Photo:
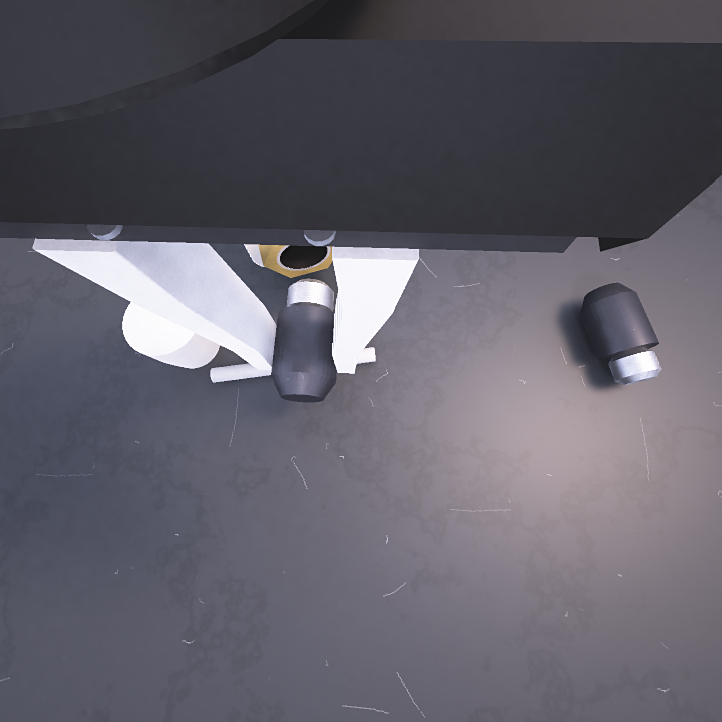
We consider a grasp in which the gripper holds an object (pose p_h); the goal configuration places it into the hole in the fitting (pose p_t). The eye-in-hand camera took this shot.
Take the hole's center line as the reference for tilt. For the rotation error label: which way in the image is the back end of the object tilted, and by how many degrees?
Left, 19°
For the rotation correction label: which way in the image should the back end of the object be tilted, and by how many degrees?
Right, 19°
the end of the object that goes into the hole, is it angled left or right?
right
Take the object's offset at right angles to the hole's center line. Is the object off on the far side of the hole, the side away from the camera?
Yes
